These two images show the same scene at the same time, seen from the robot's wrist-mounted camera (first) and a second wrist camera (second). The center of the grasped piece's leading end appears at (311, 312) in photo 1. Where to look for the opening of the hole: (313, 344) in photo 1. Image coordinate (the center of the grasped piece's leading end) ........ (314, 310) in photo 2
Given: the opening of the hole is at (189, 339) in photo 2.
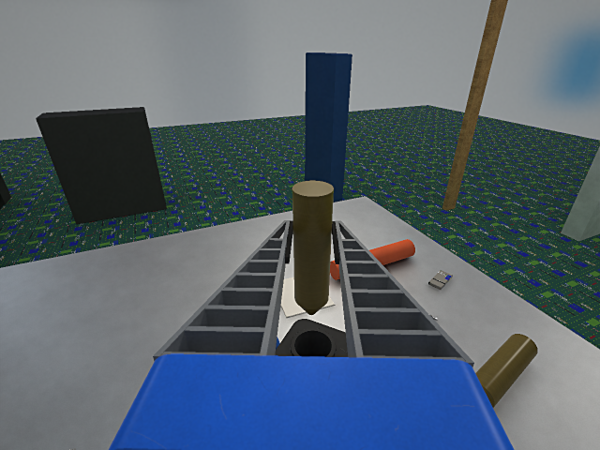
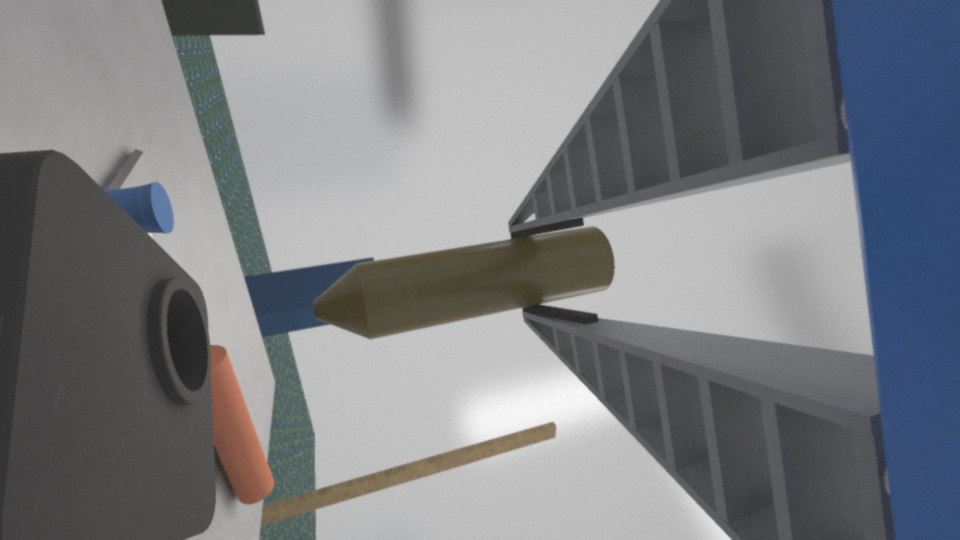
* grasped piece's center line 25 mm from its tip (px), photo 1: (311, 284)
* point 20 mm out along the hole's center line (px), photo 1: (313, 325)
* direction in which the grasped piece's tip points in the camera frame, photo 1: [0.00, 0.87, 0.49]
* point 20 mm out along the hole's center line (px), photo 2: (268, 325)
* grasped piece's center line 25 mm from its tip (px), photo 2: (399, 294)
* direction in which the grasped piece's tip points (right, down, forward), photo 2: [-0.94, 0.17, -0.29]
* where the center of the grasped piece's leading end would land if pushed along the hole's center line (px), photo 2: (188, 332)
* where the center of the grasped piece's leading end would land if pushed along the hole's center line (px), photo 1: (310, 344)
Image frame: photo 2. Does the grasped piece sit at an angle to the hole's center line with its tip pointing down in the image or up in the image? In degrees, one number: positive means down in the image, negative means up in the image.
0
